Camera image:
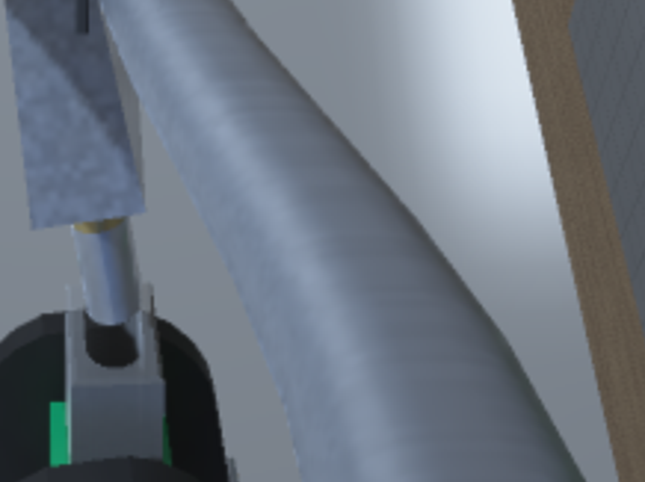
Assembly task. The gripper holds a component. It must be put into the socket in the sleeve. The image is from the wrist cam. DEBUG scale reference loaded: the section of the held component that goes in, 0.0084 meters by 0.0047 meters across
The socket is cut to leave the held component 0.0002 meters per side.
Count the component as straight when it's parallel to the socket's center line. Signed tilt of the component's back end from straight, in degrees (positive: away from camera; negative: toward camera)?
+9°

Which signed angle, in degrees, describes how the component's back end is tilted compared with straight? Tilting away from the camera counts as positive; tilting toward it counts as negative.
+9°

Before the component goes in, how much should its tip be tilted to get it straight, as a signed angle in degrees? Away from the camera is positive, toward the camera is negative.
+9°

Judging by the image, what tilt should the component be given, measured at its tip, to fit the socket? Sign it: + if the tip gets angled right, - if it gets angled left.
-10°

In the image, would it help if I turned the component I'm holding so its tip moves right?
No

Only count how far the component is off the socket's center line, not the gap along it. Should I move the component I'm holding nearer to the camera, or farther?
I should move it farther.
